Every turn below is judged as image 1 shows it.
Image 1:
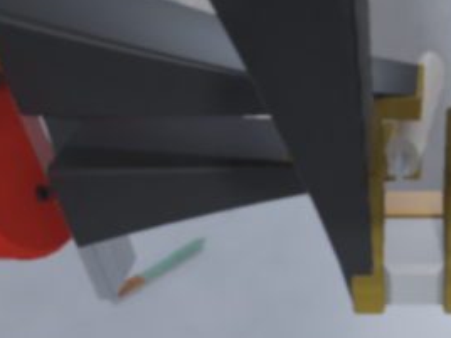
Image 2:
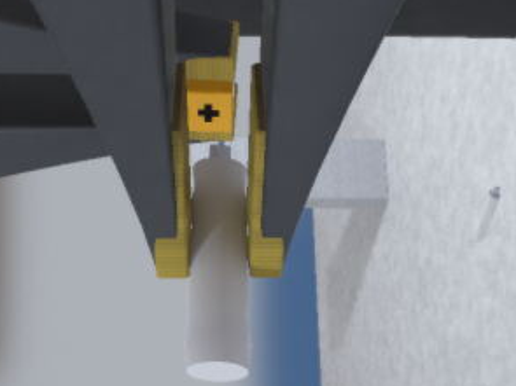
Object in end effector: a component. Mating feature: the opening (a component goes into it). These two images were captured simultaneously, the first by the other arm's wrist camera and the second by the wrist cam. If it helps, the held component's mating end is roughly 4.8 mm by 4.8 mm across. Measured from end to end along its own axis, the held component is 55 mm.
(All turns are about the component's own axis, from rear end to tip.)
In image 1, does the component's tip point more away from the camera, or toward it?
Toward

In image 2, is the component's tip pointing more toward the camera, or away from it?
Away
